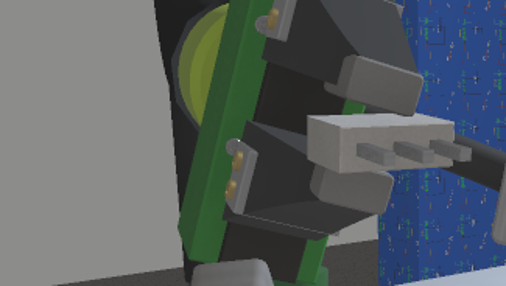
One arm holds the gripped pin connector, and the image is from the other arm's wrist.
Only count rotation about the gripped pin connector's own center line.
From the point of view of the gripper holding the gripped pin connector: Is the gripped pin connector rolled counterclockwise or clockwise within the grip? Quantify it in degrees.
Clockwise, 16°
